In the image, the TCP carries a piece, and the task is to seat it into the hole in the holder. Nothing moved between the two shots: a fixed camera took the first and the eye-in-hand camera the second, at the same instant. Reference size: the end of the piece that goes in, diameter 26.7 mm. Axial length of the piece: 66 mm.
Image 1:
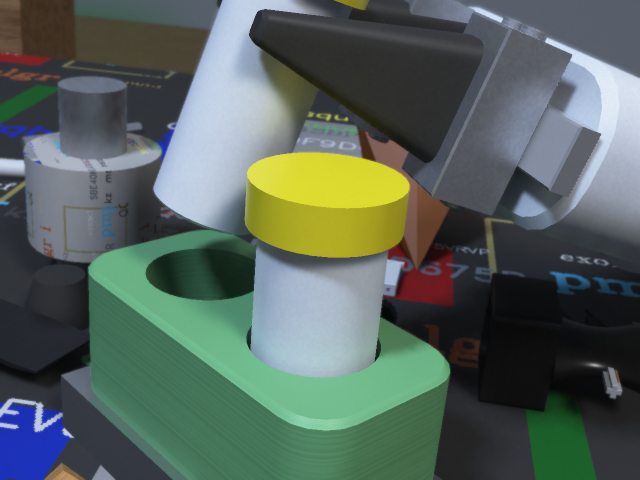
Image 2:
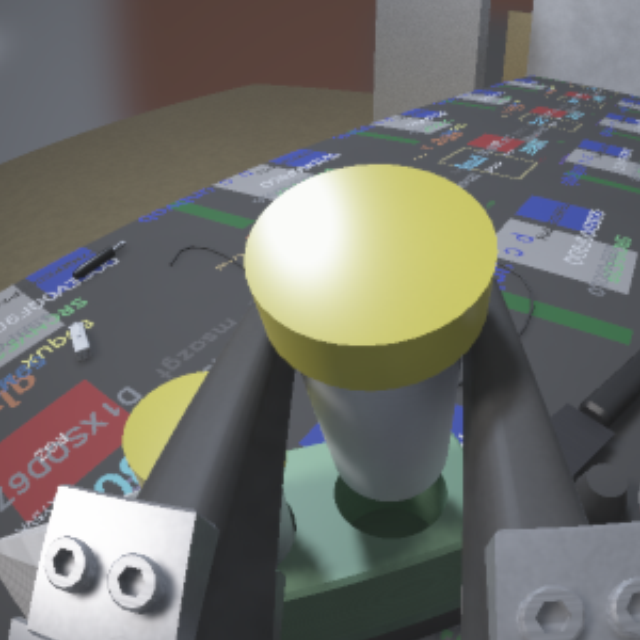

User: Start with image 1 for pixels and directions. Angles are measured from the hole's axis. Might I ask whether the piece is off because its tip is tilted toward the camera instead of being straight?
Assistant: Yes
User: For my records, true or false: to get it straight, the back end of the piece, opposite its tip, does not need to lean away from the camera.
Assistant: True
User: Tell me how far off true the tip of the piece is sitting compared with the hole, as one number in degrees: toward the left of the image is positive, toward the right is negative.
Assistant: 18°
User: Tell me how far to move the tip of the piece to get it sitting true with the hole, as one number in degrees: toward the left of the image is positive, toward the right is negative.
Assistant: -18°
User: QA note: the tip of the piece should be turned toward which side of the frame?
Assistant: Right
